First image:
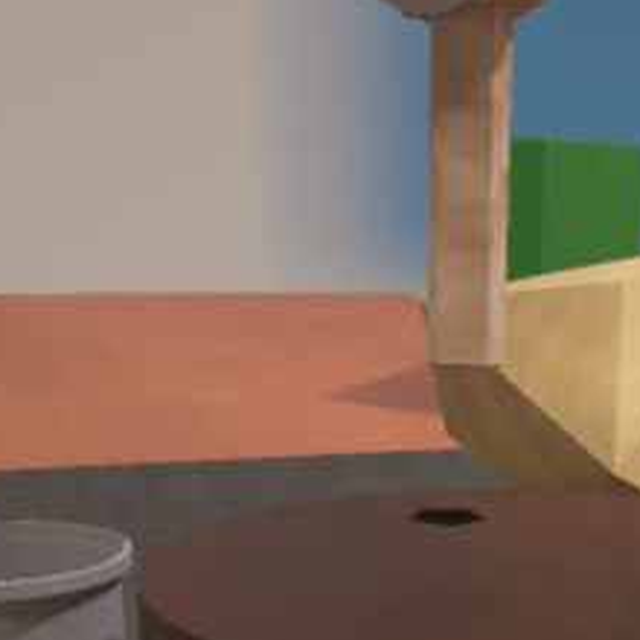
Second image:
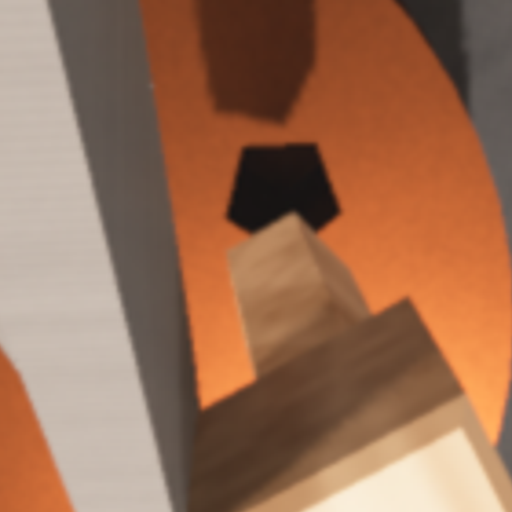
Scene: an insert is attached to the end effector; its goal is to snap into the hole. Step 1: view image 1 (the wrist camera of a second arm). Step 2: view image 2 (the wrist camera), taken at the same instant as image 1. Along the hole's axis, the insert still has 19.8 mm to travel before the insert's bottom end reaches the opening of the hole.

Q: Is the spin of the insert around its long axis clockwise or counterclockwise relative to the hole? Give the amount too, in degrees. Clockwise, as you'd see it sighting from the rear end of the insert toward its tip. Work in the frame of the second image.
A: counterclockwise, 25°

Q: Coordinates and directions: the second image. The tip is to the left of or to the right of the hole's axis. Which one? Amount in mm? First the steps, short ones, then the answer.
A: Tip at (284, 277), hole at (282, 196)
Gap along the axis ≈ 19.8 mm
Pushed straight in, it lands at (283, 217)
Its miss has a component of 0.6 px right
Scale that way ≈ 10.74 px/mm
Offset = 0.6 / 10.74 = 0.1 mm
=> right, 0.1 mm

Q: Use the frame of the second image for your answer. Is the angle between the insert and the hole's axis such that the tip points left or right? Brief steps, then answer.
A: Tip at (284, 277)
30 mm back along its center line: (326, 395)
If it were straight, that would be at (285, 403)
The difference has a component of 41.0 px right
At about 15.12 px/mm, that's 41.0 / 15.12 = 2.7 mm
Its rear end leans asin(2.7 / 30) = 5° that way, so its tip points left
=> left

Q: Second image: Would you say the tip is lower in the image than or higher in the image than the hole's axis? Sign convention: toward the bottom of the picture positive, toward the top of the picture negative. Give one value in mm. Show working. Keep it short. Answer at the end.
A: Tip at (284, 277), hole at (282, 196)
Gap along the axis ≈ 19.8 mm
Pushed straight in, it lands at (283, 217)
Its miss has a component of 21.1 px toward the bottom of the picture
Scale that way ≈ 10.94 px/mm
Offset = 21.1 / 10.94 = 1.9 mm
=> 1.9
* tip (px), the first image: (463, 368)
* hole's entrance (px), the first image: (447, 516)
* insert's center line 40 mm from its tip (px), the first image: (470, 29)
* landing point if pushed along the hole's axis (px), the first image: (461, 517)
